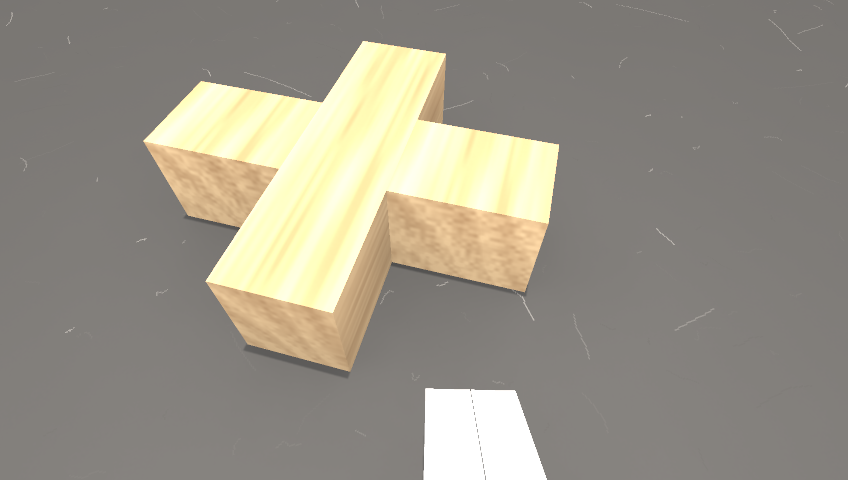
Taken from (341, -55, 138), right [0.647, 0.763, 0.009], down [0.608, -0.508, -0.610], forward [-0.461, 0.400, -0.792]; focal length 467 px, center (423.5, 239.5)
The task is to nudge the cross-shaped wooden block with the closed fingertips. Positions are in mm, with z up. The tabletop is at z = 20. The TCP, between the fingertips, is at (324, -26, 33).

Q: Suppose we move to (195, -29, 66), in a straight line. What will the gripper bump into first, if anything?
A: The cross-shaped wooden block
